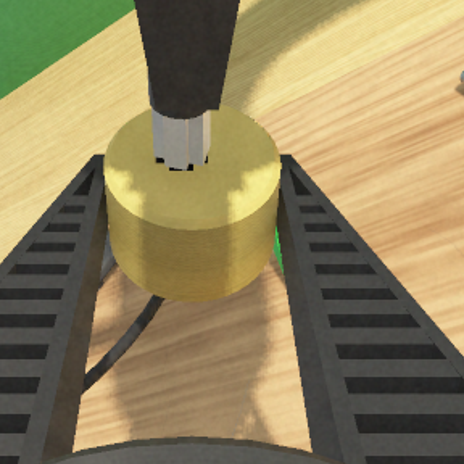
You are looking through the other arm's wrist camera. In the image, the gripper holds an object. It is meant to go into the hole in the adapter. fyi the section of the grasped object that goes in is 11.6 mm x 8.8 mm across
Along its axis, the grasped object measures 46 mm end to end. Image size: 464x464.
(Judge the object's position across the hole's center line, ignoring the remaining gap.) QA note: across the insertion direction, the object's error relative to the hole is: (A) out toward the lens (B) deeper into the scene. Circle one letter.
A
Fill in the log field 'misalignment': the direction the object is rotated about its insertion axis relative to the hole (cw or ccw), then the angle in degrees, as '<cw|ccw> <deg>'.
cw 15
